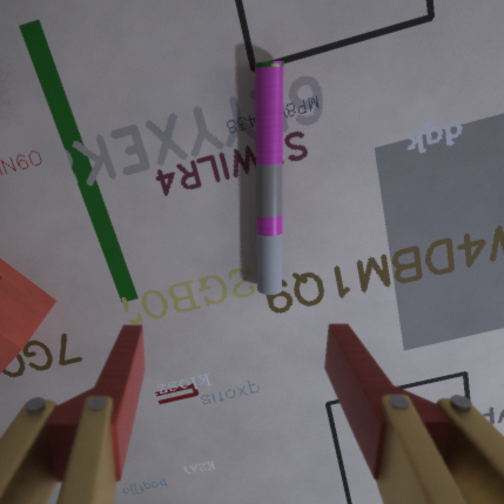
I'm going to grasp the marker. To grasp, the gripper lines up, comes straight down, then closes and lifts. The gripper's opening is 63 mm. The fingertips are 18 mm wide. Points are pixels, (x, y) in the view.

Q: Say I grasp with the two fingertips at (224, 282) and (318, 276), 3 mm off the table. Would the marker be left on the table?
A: No
